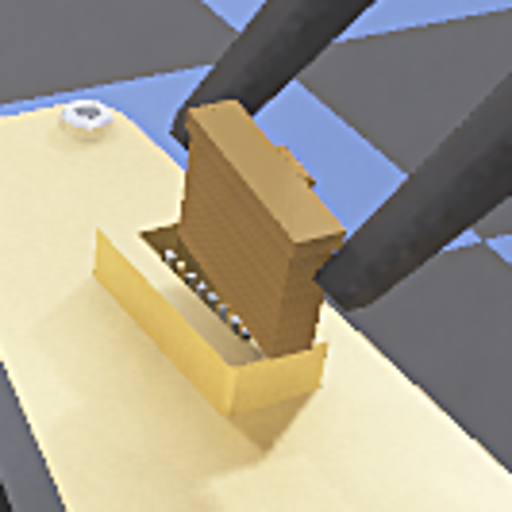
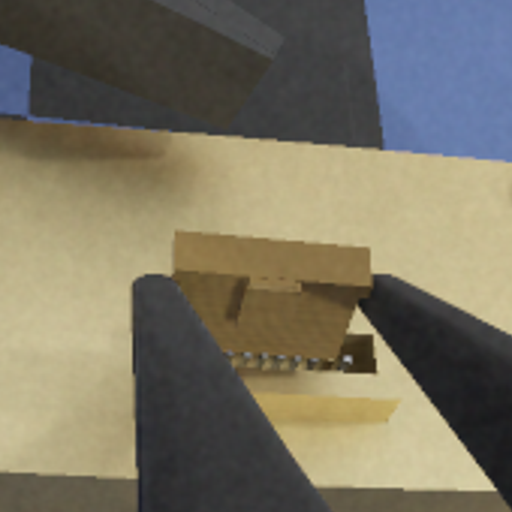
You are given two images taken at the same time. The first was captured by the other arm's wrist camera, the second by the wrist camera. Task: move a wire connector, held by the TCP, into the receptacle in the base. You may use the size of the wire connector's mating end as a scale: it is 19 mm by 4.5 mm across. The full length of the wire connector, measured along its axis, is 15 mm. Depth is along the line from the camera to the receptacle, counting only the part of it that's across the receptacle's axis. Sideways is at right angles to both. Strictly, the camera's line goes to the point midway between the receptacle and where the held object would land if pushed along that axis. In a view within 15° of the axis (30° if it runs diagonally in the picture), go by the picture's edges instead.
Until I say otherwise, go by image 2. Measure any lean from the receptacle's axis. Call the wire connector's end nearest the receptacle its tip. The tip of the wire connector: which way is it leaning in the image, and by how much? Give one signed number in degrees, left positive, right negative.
-5.7°

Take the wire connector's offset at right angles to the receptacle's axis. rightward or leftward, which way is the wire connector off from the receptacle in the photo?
leftward

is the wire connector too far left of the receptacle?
yes

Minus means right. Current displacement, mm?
4.8 mm

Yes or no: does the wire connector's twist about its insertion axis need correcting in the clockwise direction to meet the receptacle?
No

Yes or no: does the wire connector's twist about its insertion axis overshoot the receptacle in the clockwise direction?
Yes

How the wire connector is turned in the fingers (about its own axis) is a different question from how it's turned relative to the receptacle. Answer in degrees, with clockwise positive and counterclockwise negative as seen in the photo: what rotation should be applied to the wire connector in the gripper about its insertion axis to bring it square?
-6.0°
